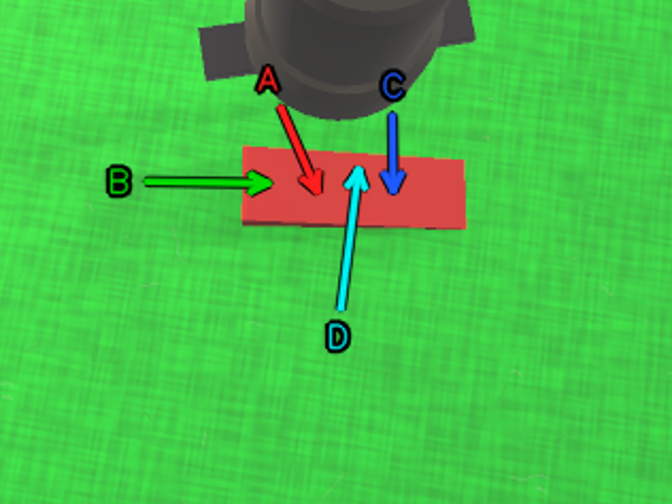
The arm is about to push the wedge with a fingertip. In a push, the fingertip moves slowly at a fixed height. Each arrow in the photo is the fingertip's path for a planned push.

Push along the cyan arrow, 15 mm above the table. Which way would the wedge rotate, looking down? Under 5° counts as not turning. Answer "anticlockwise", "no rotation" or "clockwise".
anticlockwise
